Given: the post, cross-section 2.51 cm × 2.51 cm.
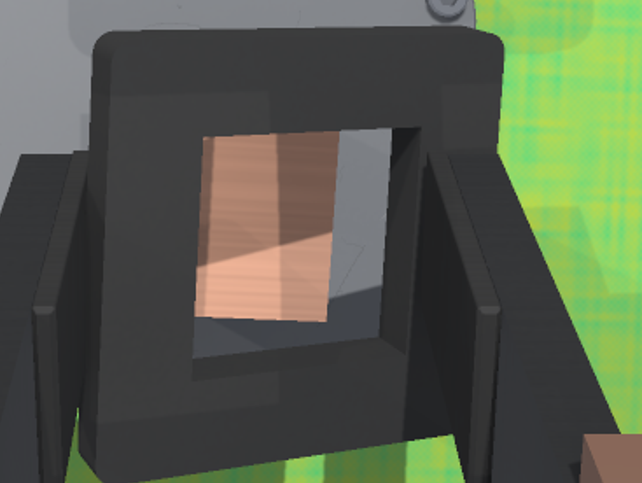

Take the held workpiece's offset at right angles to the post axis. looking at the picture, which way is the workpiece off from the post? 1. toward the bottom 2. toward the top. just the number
1
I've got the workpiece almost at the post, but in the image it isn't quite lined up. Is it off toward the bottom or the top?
bottom
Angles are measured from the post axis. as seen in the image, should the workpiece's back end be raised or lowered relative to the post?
it should be raised.
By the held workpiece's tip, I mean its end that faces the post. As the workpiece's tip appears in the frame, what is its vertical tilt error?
Tip tilted up
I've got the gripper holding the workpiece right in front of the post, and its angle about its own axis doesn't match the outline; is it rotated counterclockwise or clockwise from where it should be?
It's rotated 4° counterclockwise from where it should be.
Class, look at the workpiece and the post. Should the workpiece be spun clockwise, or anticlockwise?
clockwise
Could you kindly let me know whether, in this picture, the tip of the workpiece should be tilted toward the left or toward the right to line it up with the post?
The tip should be tilted toward the right.
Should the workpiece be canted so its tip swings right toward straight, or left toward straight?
Right
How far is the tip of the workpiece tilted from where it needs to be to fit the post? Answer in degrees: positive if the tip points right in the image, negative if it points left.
-15°
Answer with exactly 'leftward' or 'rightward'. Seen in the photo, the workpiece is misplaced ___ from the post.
rightward
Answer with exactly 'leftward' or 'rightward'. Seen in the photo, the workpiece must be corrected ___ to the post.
leftward
